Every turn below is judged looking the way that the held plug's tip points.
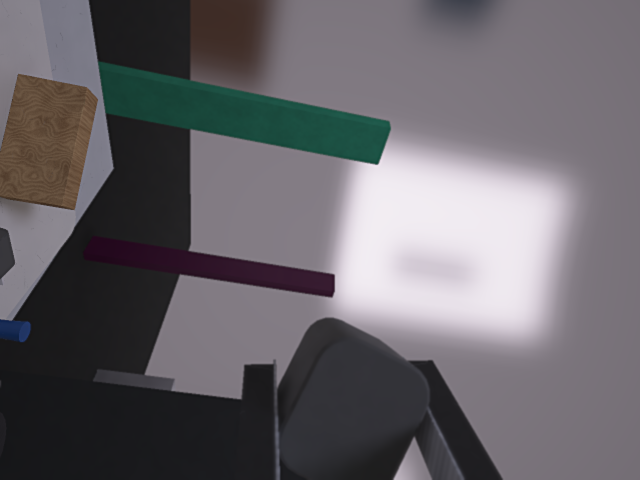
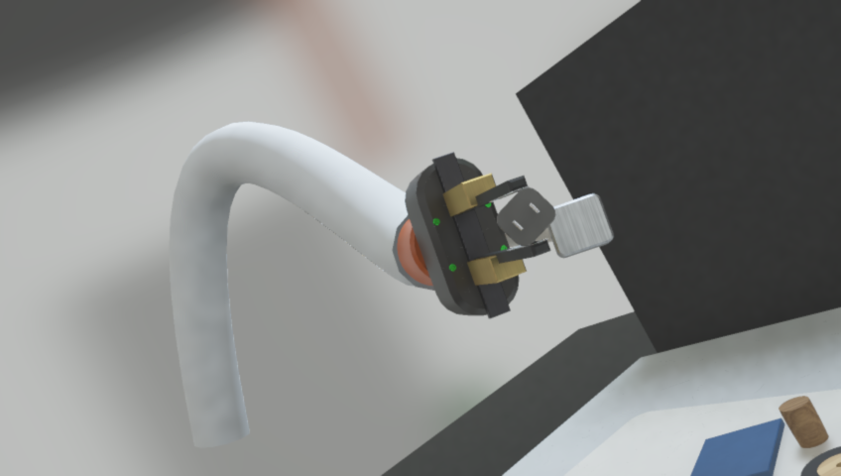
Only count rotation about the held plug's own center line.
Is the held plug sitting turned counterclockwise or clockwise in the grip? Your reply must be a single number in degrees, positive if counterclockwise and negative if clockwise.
-26.9
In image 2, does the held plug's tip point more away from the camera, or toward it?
toward
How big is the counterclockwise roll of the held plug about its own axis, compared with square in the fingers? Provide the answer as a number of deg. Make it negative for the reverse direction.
-26.9
